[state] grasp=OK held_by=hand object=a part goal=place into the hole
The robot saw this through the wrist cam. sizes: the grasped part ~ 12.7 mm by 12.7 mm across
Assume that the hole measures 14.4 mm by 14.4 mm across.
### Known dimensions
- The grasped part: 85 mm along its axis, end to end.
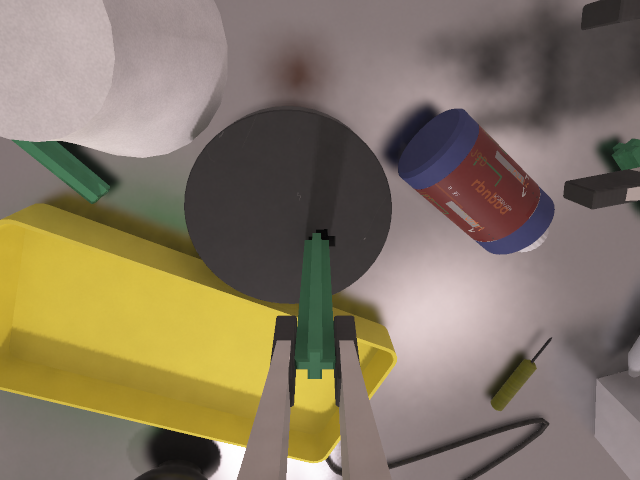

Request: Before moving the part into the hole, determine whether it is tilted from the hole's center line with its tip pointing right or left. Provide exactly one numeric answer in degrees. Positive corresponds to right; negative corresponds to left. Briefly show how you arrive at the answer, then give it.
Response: Tip at (316,243)
50 mm back along its center line: (315,298)
If it were straight, that would be at (322,296)
The difference has a component of 6.9 px left
At about 2.48 px/mm, that's 6.9 / 2.48 = 2.8 mm
Its back end leans asin(2.8 / 50) = 3° that way, so its tip points right
Answer: 3
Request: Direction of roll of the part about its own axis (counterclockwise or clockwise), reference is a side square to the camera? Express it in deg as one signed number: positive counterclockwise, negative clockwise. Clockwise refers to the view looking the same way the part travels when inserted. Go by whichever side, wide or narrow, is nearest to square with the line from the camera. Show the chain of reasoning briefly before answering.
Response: Across its tip, its midline runs from (306,243) to (327,243)
Square to the camera, that would run from (306,242) to (327,243)
So it's rolled about 0°
Answer: 0
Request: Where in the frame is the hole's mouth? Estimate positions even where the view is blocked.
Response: (322,241)
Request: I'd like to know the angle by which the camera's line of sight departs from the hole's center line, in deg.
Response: 26°
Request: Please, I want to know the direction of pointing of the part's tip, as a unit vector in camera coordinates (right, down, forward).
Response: [-0.01, -0.44, 0.90]
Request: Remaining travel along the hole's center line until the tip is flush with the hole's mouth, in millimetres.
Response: 1.5 mm
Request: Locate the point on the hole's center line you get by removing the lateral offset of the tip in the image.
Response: (322,242)
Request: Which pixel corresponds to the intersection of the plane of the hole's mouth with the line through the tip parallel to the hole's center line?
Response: (316,241)
